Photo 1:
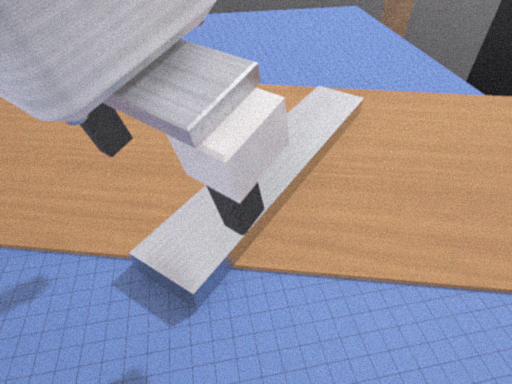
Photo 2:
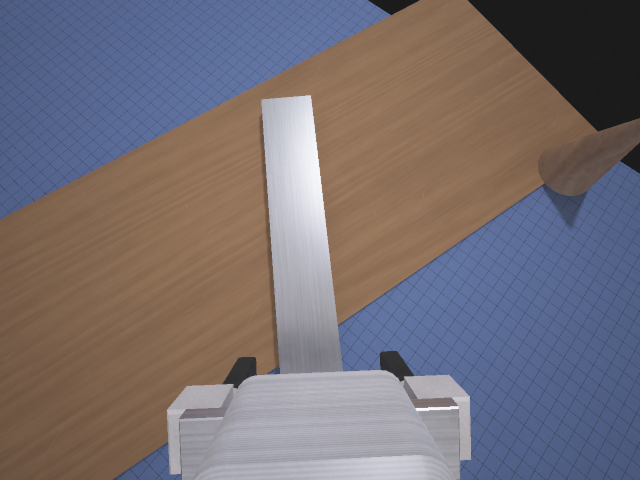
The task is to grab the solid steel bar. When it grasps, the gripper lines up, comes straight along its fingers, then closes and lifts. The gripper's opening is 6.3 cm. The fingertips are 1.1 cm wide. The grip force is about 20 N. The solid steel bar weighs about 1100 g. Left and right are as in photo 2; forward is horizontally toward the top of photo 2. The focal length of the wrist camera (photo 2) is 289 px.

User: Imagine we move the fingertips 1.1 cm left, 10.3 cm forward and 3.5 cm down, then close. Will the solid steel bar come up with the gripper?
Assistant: No.
